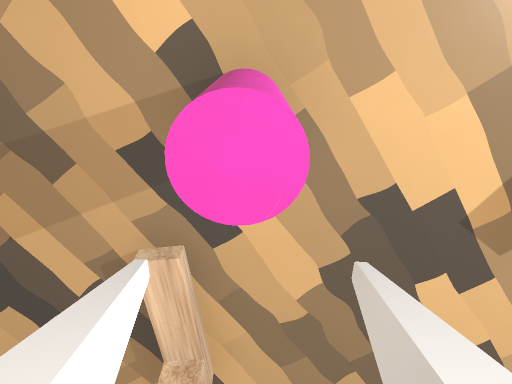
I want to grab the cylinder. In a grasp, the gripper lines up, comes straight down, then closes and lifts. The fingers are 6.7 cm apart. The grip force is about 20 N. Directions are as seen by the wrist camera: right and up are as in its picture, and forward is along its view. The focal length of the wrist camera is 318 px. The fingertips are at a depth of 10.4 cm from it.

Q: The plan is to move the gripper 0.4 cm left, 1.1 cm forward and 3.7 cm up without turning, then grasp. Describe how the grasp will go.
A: It's held firmly, and lifts cleanly.

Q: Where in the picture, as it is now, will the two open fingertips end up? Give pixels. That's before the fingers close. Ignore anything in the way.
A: (146, 158) and (332, 161)

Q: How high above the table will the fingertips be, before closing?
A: 8.9 cm

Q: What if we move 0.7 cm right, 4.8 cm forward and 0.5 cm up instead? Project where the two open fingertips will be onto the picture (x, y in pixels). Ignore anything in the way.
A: (197, 232) and (337, 233)

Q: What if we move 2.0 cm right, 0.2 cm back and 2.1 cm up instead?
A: (210, 202) and (417, 204)

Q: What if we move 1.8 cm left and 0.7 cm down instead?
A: (94, 288) and (299, 290)

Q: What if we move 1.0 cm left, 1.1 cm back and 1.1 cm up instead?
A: (103, 238) and (331, 240)

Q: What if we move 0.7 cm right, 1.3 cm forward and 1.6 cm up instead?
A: (178, 214) and (360, 217)

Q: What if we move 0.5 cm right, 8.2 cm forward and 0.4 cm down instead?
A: (205, 241) and (319, 243)

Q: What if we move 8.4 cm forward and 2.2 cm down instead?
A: (196, 271) and (309, 272)

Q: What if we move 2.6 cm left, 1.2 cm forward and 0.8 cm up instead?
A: (88, 238) and (273, 240)
